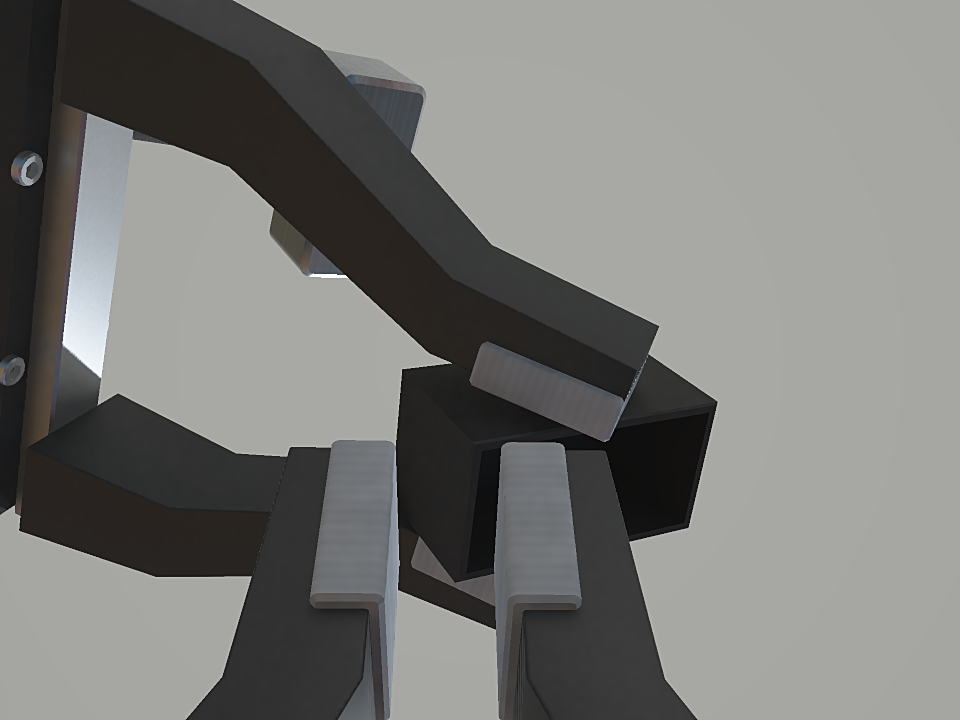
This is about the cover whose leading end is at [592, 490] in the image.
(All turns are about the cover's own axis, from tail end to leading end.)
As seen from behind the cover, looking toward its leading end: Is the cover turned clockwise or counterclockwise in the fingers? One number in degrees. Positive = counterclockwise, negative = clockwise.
-7
